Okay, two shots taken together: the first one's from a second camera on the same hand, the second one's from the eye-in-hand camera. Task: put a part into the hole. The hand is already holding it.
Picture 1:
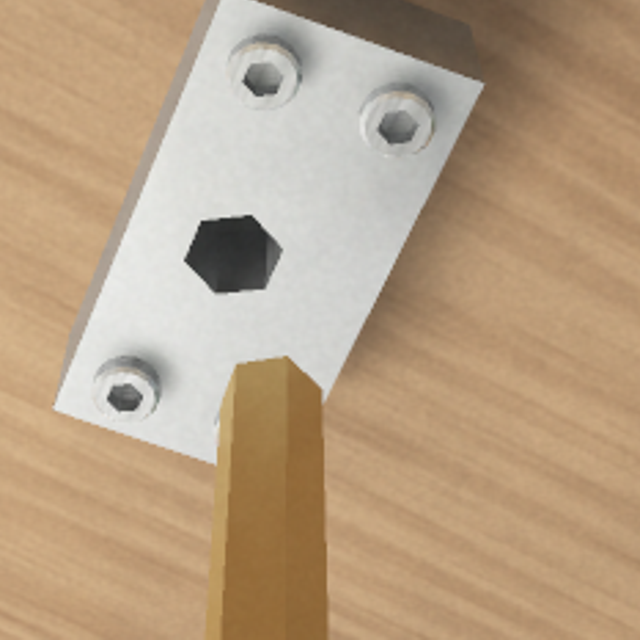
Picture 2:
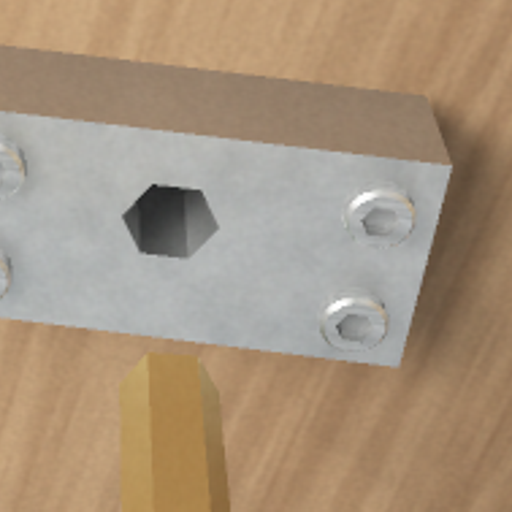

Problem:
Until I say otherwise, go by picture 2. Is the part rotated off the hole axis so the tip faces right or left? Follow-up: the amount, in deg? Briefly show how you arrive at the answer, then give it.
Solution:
Tip at (168, 383)
10 mm back along its center line: (174, 477)
If it were straight, that would be at (174, 477)
The difference has a component of 0.0 px left
At about 13.24 px/mm, that's 0.0 / 13.24 = 0.0 mm
Its rear end leans asin(0.0 / 10) = 0° that way
=> 0 degrees
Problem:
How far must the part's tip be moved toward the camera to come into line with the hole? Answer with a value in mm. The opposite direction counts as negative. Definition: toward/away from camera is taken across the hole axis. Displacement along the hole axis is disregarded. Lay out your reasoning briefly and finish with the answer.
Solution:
Picture 2: tip at (168, 383), hole at (170, 222)
Picture 1: tip at (271, 392), hole at (233, 255)
Let g be the gap along the axis, d the offset away from picture 2's camera, and s the offset to the right in picture 2
s ≈ -1.0 mm
In picture 2 it looks 12.9 mm out along the axis: 0.6 g + 0.8 d = 12.9
In picture 1 it looks 3.6 mm across the axis (right is positive): 0.99 d + 0.11 s = 3.6
Solving: g = 16.5 mm, d = 3.7 mm
=> 3.7
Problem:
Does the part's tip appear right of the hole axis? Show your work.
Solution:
Tip at (168, 383), hole at (170, 222)
Gap along the axis ≈ 16.4 mm
Pushed straight in, it lands at (161, 256)
Its miss has a component of 10.9 px left
Scale that way ≈ 10.98 px/mm
Offset = 10.9 / 10.98 = 1.0 mm
=> No
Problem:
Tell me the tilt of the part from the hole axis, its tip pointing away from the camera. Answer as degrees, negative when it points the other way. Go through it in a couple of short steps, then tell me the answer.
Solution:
Tip at (168, 383)
10 mm back along its center line: (174, 477)
If it were straight, that would be at (174, 477)
The difference has a component of 0.0 px away from the camera
At about 9.98 px/mm, that's 0.0 / 9.98 = 0.0 mm
Its rear end leans asin(0.0 / 10) = 0° that way
=> 0
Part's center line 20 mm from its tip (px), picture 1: (267, 587)
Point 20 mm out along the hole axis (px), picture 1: (223, 403)
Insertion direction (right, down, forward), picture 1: [0.07, -0.40, 0.92]
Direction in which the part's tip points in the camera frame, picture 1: [0.07, -0.40, 0.92]
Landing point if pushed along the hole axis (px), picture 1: (273, 271)
